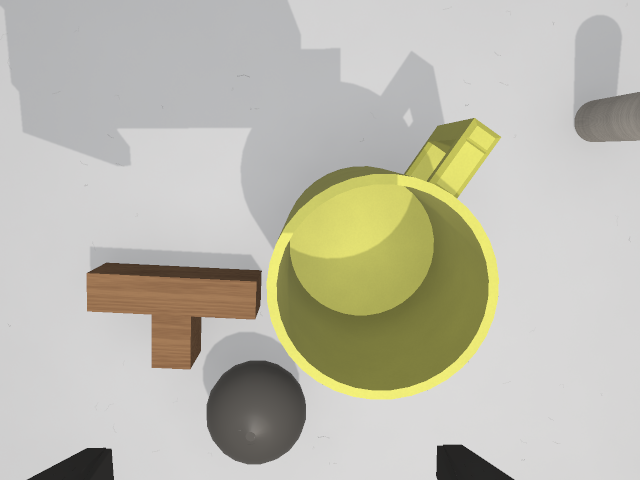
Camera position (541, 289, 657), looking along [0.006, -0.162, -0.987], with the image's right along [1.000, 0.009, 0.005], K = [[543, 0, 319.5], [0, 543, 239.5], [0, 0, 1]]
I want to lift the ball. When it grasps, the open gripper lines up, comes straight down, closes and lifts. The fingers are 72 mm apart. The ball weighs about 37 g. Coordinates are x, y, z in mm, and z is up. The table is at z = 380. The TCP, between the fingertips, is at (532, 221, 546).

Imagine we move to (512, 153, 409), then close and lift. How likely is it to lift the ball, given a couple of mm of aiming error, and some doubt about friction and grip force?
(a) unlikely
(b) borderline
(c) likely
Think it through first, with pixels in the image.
Open fingertips: (183, 431) and (329, 430)
Their height above the table: 29 mm
Way in: clear.
The fingers overlap it by 19 mm from their tips.
Width at the pads: 46 mm
Once gripped, the pads press on it about 20° from head-on.
Weight: about 37 g
Center of mass: (256, 410), 8 mm horizontally from the middle of where it's gripped
The pads can hold that.
Answer: c

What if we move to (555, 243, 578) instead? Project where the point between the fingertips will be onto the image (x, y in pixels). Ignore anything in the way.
(404, 447)

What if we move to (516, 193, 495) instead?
(237, 451)

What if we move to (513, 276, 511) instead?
(214, 198)
